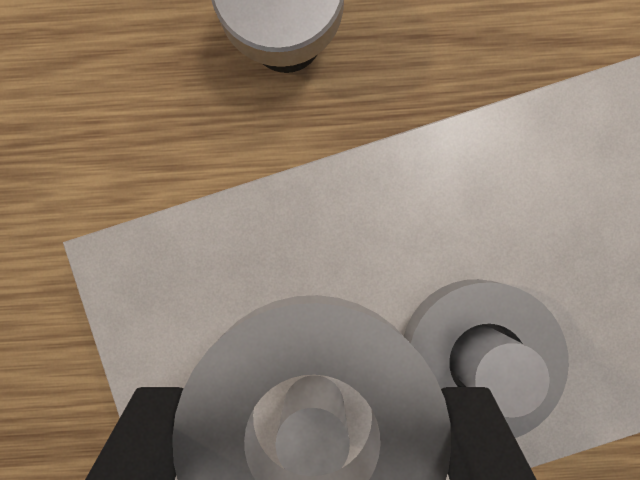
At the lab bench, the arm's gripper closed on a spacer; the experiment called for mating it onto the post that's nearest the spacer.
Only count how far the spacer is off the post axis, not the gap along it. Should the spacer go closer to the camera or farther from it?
Farther
